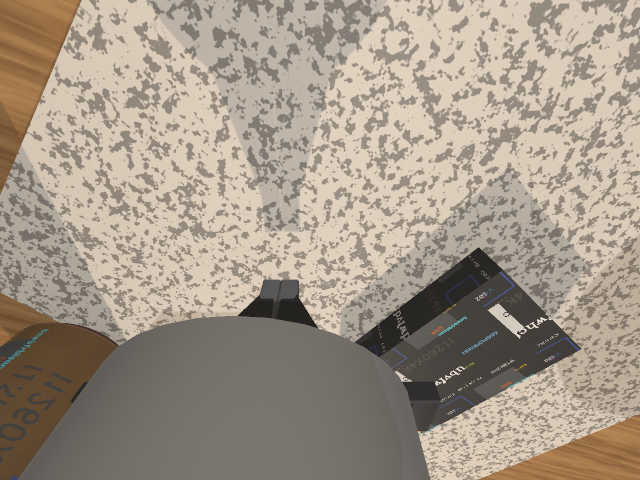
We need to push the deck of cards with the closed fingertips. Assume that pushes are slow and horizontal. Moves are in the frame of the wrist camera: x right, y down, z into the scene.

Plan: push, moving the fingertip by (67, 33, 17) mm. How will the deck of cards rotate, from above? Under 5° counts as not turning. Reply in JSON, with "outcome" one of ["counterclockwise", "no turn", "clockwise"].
{"outcome": "no turn"}

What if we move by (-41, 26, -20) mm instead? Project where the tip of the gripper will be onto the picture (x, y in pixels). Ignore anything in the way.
(164, 363)

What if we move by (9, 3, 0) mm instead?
(301, 292)

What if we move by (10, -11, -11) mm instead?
(303, 262)

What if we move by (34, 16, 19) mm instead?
(352, 311)

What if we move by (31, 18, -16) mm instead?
(356, 340)

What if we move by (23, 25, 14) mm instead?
(330, 330)
